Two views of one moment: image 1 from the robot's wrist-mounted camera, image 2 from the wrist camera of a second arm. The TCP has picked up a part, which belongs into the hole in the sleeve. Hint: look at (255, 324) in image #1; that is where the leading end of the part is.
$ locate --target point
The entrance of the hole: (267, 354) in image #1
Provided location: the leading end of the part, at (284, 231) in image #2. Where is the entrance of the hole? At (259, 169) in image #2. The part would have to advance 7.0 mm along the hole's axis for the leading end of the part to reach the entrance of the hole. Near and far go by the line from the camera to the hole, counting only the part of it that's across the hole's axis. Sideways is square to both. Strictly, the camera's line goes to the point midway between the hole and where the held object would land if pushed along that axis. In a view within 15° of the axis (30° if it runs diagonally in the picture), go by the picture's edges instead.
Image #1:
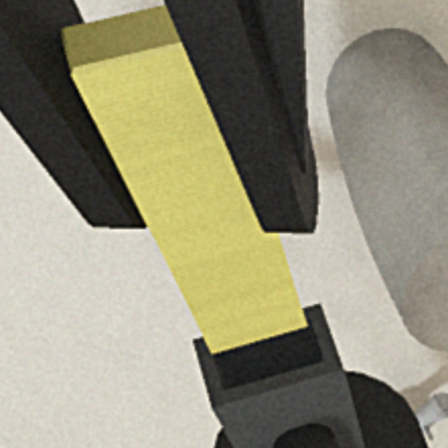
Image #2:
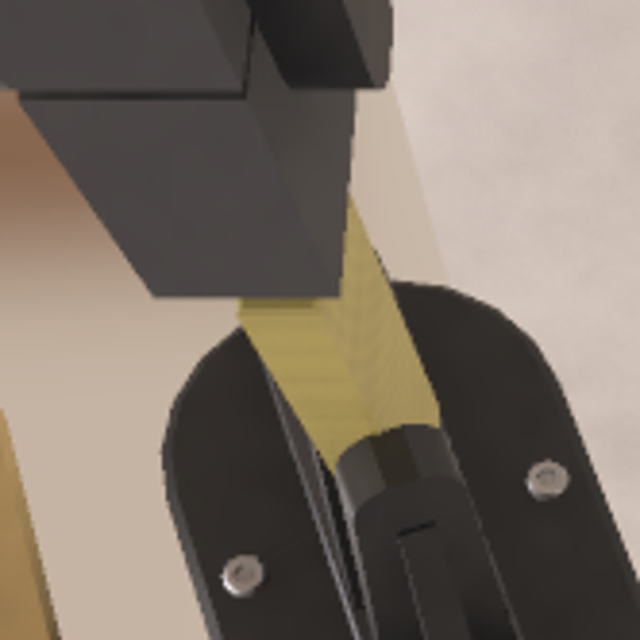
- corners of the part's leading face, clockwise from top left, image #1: (202, 320), (296, 293), (307, 327), (212, 355)
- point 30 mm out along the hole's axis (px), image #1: (198, 181)
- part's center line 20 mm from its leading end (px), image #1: (207, 205)
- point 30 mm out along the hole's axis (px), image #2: (368, 389)
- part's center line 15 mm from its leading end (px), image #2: (339, 341)
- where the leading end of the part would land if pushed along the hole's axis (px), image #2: (253, 169)
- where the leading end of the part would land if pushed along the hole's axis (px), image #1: (268, 356)
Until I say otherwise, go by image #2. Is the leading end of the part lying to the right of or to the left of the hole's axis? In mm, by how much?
0.3 mm left
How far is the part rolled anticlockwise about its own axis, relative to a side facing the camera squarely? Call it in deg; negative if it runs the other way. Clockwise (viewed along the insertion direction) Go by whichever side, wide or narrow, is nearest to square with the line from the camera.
+28
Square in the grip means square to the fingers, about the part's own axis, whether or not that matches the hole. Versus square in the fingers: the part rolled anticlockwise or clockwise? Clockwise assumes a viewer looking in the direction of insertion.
anticlockwise
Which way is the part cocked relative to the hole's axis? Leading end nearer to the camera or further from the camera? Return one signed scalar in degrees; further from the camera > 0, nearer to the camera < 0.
0
